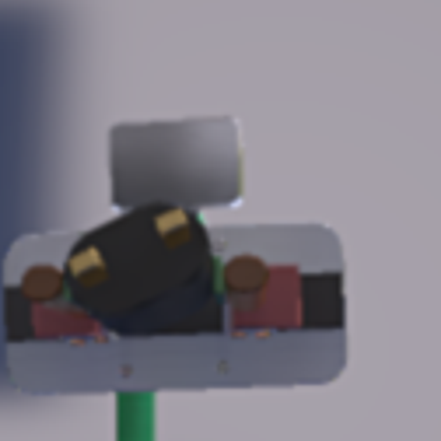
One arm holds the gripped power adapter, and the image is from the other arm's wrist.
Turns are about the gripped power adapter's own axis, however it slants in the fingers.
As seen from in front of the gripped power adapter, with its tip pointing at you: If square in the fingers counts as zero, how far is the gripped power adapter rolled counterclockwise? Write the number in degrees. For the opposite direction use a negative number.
+23
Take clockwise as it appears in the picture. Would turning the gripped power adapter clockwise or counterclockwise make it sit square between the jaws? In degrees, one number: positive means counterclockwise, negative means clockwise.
-23
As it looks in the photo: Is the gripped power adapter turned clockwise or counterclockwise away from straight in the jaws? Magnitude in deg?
counterclockwise, 23 degrees
